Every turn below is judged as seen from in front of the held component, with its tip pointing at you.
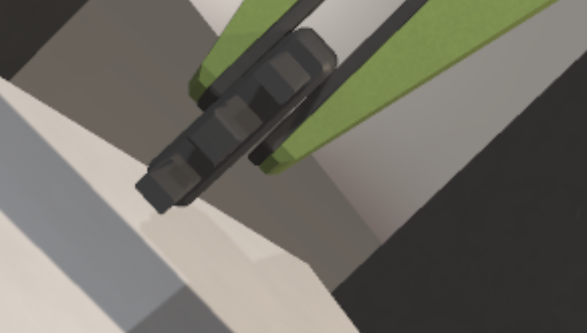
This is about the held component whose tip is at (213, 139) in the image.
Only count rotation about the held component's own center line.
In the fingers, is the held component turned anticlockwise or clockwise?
clockwise
